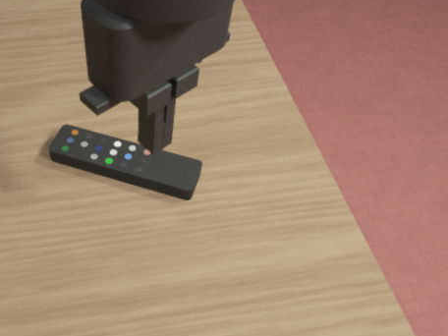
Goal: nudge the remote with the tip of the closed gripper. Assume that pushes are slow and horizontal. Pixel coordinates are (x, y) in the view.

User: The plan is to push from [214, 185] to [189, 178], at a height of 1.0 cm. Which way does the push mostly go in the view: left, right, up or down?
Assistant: left

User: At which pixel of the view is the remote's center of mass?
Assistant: [124, 160]

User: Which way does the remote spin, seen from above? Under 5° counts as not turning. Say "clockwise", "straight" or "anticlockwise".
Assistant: straight
